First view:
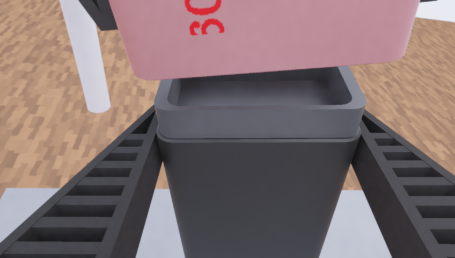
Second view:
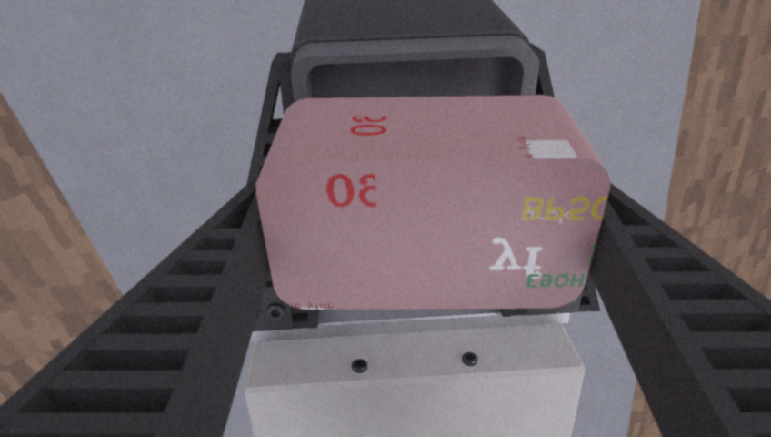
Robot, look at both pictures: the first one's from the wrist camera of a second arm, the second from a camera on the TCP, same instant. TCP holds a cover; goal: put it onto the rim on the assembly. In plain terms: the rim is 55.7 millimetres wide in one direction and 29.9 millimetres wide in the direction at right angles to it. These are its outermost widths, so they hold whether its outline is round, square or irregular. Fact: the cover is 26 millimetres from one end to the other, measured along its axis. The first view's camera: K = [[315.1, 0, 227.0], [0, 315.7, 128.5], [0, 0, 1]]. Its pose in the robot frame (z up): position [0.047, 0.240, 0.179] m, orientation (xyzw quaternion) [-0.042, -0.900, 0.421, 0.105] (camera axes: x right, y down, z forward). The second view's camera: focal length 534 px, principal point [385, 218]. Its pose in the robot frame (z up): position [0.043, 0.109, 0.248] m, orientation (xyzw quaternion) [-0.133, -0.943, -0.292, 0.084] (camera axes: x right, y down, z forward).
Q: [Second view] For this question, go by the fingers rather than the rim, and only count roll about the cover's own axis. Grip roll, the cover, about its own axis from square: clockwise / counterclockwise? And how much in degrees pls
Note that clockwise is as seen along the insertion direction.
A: 0°
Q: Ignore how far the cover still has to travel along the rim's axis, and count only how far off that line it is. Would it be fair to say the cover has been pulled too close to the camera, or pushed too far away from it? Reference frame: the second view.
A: pushed
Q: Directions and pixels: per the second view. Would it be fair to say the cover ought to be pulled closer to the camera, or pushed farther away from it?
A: pulled
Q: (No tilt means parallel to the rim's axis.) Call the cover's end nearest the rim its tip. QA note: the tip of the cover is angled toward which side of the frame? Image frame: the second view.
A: Right
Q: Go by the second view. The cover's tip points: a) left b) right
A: b
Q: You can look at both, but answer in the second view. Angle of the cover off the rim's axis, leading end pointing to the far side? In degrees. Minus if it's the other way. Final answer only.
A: 1
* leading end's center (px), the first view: [260, 38]
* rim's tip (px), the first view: [256, 78]
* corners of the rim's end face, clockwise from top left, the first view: [169, 54], [341, 52], [371, 108], [150, 110]
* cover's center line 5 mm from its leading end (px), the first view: [260, 17]
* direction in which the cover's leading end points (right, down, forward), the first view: [0.10, 0.76, 0.65]
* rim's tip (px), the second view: [415, 115]
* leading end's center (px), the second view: [423, 168]
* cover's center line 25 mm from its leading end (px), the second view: [429, 236]
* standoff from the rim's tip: 0.0148 m
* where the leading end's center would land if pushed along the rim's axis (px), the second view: [415, 137]
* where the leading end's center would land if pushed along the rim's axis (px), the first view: [258, 89]
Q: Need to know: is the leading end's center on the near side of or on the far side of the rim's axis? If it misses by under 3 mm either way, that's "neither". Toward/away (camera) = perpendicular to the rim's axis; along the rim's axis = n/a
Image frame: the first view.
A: near side
